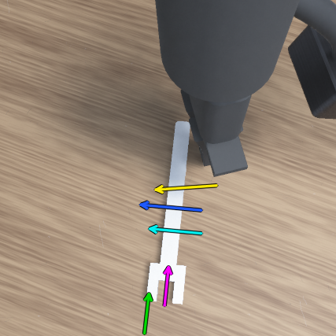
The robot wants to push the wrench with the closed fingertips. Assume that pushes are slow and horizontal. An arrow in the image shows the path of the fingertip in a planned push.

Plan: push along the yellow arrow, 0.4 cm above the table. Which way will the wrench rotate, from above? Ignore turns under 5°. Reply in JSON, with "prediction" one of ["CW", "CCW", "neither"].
{"prediction": "CCW"}
